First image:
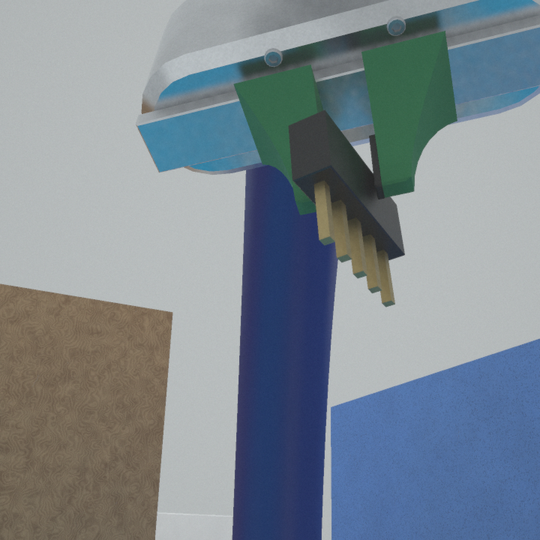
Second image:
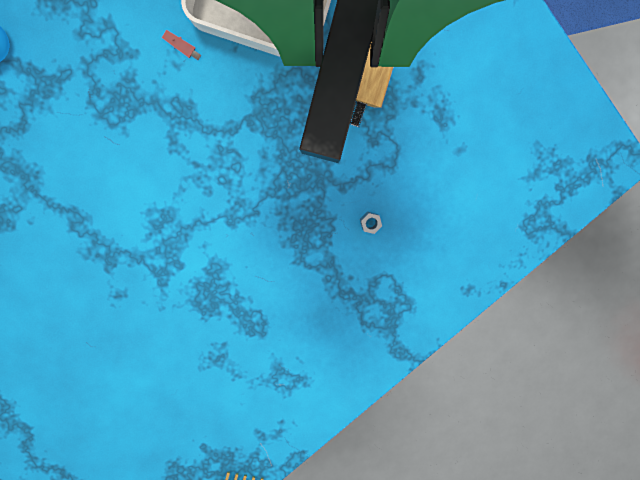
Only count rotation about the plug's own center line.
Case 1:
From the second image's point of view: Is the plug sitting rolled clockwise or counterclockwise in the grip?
Clockwise

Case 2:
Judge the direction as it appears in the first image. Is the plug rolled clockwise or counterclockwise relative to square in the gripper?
Counterclockwise

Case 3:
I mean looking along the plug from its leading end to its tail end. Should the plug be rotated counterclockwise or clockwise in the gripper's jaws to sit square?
Clockwise
